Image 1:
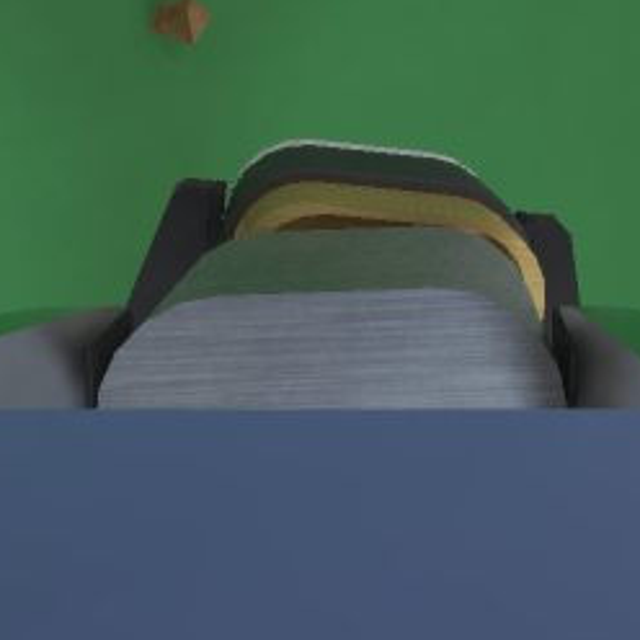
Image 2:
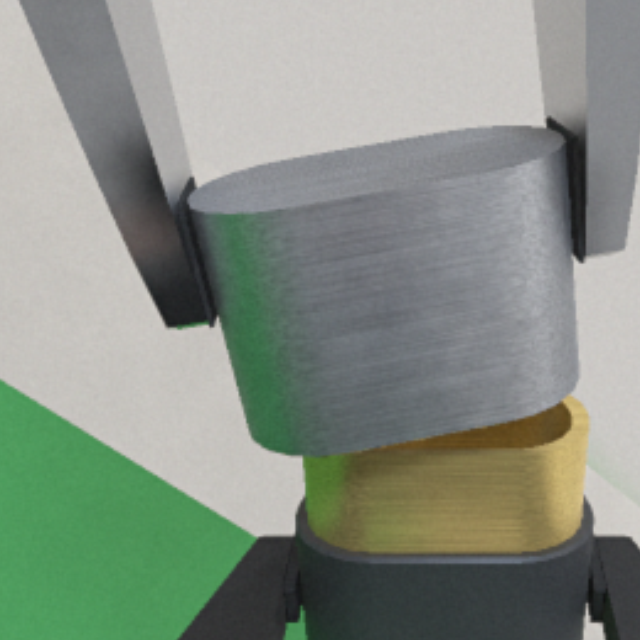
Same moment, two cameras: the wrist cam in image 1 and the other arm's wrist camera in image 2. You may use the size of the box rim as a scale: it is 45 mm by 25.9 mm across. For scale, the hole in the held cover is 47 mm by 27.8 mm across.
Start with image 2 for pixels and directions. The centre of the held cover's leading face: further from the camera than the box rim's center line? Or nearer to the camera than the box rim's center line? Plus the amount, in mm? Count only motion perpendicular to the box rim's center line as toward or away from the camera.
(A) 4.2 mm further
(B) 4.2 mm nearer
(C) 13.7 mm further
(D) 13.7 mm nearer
B

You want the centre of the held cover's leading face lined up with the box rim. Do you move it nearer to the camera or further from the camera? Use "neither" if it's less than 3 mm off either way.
Further

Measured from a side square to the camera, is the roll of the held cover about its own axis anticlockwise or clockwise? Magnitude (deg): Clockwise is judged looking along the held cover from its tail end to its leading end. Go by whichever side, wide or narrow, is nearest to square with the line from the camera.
4° anticlockwise

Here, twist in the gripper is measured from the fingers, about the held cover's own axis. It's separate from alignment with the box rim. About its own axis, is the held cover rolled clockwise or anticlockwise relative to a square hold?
Anticlockwise

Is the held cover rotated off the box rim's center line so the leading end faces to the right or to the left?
Right

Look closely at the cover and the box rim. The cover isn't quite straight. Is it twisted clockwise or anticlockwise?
anticlockwise

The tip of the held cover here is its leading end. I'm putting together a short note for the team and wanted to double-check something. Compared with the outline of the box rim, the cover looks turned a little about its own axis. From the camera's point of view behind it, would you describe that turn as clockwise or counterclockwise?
Counterclockwise

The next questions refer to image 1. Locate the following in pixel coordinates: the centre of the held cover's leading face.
[352, 339]

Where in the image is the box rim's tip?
[387, 300]

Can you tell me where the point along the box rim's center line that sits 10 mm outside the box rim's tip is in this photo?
[394, 321]

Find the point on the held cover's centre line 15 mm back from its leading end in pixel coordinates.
[344, 375]

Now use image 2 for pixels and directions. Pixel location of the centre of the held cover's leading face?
[412, 394]

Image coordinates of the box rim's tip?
[444, 415]

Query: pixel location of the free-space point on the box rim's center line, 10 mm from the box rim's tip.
[444, 355]

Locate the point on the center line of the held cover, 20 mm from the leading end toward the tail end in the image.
[391, 263]

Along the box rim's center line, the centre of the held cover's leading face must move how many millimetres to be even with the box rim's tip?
5.5 mm

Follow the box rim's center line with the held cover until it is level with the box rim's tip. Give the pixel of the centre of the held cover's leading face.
[413, 428]

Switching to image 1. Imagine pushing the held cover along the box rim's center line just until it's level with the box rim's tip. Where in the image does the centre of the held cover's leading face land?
[350, 327]

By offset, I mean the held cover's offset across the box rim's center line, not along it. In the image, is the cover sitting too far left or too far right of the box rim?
Left
